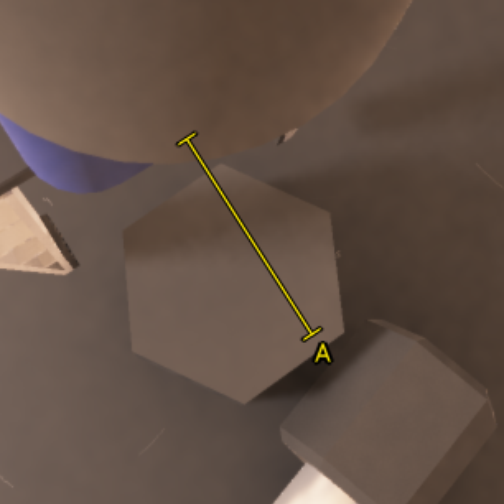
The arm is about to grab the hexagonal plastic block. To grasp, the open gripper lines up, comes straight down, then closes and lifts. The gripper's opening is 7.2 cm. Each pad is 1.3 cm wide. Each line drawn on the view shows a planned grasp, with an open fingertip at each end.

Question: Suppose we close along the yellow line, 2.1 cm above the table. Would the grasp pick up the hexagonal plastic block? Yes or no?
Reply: No
